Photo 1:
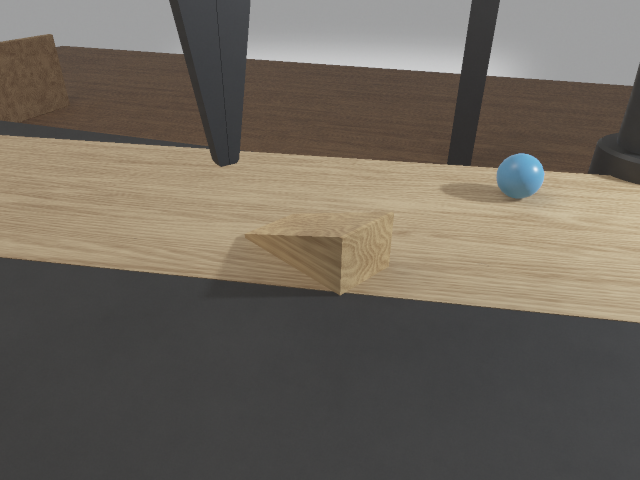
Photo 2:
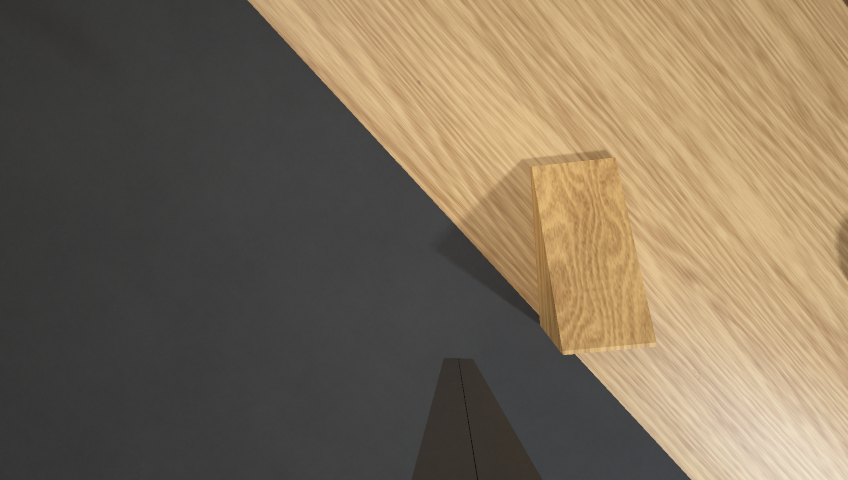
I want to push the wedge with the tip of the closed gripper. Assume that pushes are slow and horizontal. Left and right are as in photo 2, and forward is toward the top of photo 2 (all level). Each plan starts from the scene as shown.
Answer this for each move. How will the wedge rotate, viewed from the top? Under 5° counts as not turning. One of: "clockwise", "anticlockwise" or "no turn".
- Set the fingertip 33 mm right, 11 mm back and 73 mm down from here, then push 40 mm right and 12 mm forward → anticlockwise
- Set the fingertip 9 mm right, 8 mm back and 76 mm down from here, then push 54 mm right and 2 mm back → anticlockwise
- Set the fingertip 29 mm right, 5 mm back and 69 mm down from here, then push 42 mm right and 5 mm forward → anticlockwise
